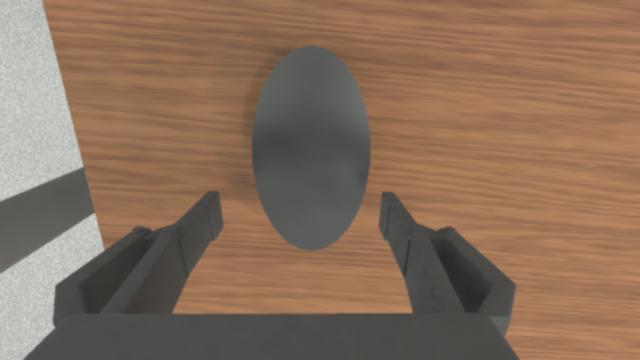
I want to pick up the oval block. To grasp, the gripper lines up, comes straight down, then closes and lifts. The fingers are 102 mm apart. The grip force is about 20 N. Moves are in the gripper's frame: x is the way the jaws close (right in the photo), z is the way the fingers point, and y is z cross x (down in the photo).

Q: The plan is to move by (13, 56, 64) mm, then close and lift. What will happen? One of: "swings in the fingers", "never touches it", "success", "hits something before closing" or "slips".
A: slips
